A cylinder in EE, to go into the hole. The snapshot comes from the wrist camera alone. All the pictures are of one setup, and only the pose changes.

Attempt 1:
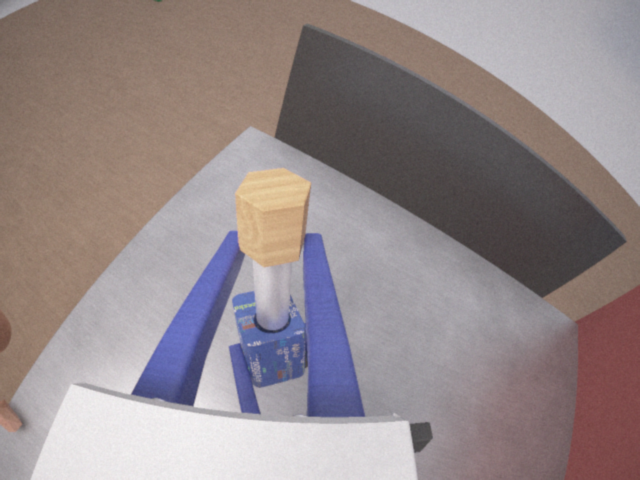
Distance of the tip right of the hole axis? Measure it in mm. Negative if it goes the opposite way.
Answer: 0.3
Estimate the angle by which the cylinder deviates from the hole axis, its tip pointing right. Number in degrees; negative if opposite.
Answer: -2
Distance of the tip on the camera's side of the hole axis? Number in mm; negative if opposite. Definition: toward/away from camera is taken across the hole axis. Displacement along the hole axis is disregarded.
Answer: 0.6
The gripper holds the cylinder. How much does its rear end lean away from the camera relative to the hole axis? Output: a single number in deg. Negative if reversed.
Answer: -10
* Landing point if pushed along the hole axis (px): [272, 319]
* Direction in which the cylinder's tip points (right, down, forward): [-0.10, 0.72, 0.69]

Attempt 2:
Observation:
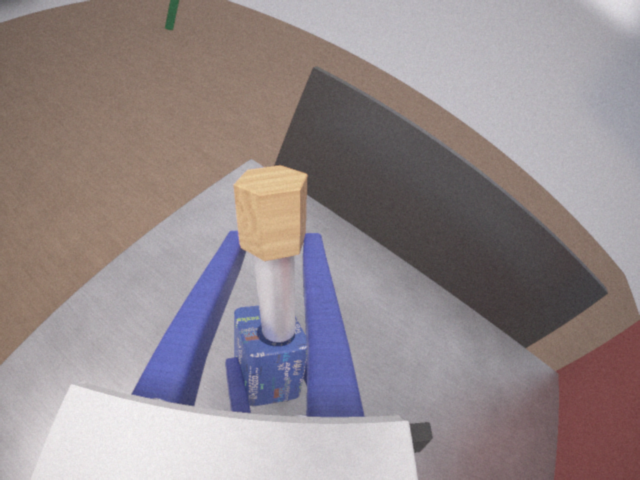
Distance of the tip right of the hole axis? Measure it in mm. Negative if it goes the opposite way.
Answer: 1.8
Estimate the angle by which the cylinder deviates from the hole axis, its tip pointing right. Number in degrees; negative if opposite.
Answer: 7
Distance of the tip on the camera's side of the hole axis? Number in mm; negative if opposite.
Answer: 2.2
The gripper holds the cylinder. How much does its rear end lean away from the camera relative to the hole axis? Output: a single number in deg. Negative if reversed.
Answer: -9
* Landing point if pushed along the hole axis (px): [278, 335]
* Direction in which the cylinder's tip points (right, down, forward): [-0.03, 0.83, 0.56]

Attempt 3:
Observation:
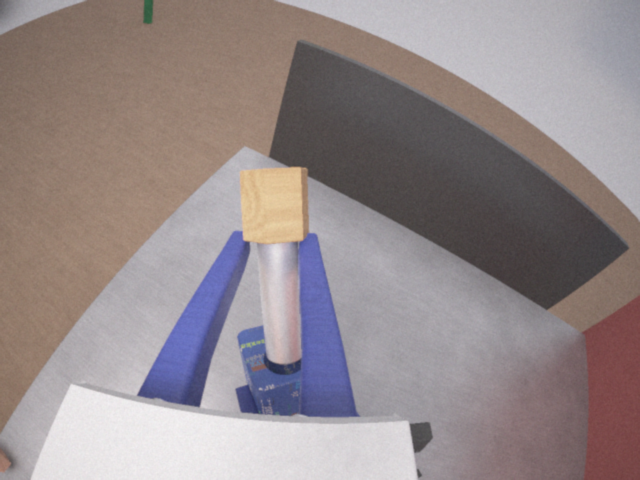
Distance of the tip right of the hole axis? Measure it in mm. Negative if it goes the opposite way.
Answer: 0.2
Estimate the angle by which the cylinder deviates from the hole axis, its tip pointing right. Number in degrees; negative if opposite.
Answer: 1
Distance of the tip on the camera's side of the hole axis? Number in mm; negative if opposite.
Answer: 2.6
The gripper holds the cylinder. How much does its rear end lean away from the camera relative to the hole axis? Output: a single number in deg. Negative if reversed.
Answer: 19
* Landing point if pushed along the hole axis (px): [285, 361]
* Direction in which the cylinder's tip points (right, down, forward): [0.03, 0.98, 0.20]

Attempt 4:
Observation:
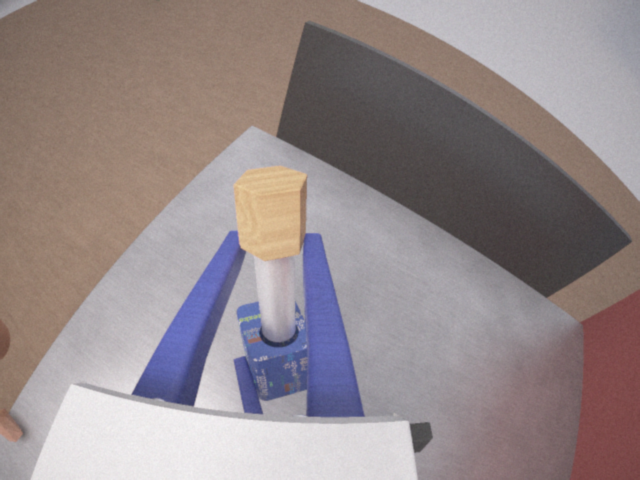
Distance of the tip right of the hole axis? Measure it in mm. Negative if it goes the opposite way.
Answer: 0.0
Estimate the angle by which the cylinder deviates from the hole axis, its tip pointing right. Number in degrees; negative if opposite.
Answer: 0
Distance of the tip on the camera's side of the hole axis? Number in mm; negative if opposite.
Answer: -0.5
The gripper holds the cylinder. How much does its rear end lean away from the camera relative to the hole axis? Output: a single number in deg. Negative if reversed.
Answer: 0
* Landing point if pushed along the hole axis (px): [278, 331]
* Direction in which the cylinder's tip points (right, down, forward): [-0.03, 0.83, 0.56]

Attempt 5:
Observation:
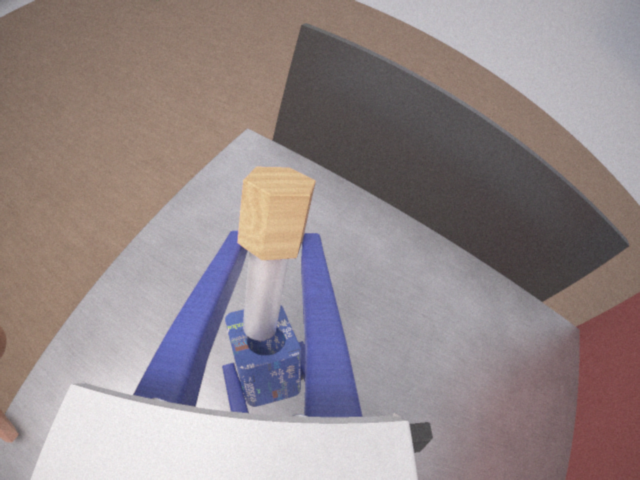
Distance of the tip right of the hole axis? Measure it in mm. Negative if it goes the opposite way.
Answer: -3.4
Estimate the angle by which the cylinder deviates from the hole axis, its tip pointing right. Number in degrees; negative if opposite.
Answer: -9
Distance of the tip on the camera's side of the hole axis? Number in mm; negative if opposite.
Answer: -4.4
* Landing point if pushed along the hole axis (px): [260, 335]
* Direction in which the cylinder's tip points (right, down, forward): [-0.19, 0.81, 0.55]

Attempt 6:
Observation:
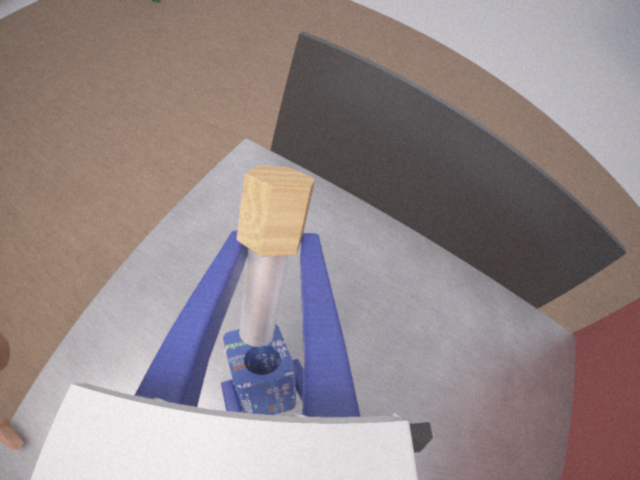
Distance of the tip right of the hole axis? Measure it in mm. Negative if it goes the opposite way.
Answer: -1.7
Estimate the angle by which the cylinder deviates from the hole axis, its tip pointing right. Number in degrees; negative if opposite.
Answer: -11
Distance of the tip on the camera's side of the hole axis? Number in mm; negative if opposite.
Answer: -1.3
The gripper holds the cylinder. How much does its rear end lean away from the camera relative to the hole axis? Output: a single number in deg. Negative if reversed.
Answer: 3
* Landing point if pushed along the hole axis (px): [259, 358]
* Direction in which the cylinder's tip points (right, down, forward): [-0.21, 0.86, 0.46]

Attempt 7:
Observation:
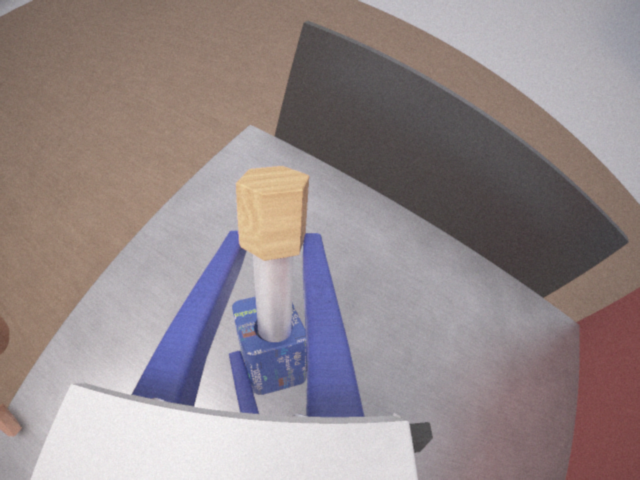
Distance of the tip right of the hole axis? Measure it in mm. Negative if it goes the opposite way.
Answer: 0.9
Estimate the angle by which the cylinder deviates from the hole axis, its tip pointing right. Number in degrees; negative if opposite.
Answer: -2
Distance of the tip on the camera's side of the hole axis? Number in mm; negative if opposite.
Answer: 5.0
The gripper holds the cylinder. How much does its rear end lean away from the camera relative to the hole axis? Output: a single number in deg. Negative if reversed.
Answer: 0
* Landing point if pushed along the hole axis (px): [274, 332]
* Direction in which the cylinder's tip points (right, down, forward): [-0.07, 0.83, 0.55]

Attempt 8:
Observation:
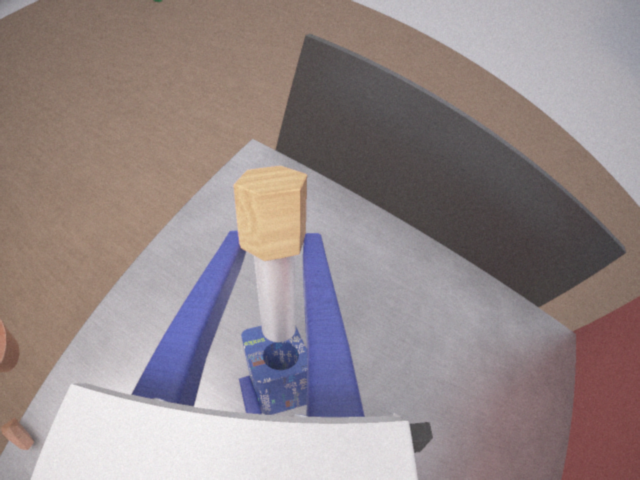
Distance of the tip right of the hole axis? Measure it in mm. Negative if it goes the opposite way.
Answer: 0.0
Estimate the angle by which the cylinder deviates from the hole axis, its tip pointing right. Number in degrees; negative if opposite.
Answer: 0
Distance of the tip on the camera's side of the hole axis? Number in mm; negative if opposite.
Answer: 0.0
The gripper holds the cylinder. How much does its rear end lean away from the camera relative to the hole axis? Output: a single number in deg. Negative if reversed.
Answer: 0
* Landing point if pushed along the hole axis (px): [280, 355]
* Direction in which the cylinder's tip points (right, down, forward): [-0.03, 0.83, 0.56]
